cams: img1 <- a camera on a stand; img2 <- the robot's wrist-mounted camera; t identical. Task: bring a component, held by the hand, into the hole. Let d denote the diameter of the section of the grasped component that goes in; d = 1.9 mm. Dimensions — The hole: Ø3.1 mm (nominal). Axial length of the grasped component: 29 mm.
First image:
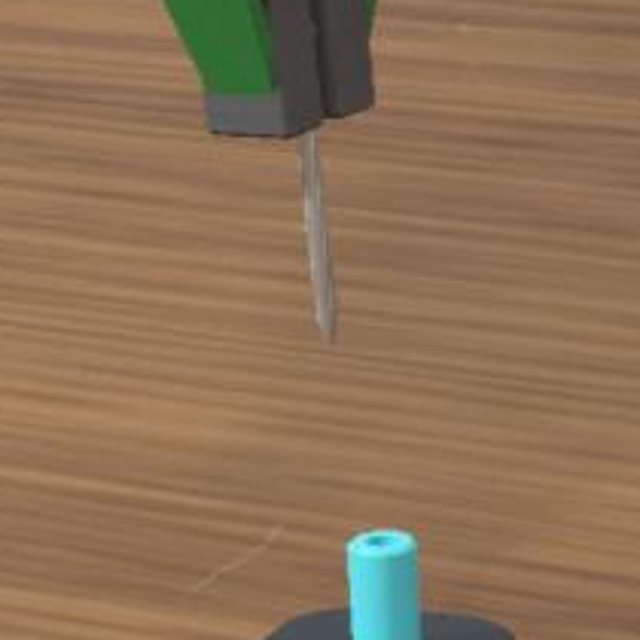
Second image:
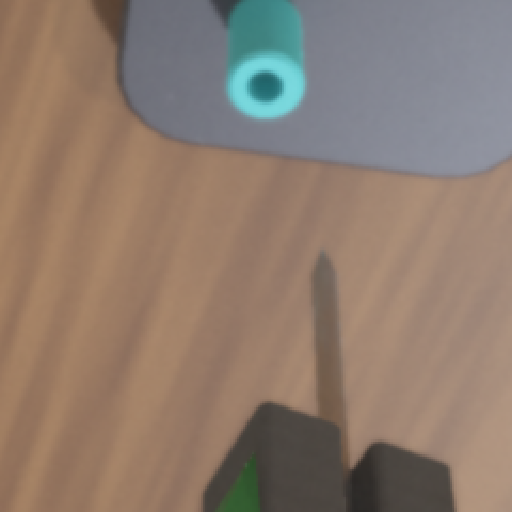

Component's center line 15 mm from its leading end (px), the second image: (330, 396)
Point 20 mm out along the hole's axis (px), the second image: (266, 224)
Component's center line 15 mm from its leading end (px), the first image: (312, 186)
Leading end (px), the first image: (331, 349)
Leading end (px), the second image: (322, 250)
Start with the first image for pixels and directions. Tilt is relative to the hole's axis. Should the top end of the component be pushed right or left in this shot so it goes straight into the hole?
Right.
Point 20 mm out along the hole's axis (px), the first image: (371, 329)
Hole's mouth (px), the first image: (382, 540)
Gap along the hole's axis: 19.3 mm
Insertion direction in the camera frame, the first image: [0.08, 0.95, 0.31]
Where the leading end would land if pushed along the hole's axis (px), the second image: (314, 115)
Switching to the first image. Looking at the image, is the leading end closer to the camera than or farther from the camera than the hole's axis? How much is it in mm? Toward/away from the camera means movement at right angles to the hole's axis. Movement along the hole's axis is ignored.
Closer, 3.3 mm
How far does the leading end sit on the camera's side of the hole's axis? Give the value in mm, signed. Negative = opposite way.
+3.3
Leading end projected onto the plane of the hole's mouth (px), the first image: (343, 554)
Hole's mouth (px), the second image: (265, 87)
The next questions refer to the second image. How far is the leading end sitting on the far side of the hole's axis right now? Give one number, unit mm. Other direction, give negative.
+2.8
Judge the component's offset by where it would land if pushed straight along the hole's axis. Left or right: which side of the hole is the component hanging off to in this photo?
right
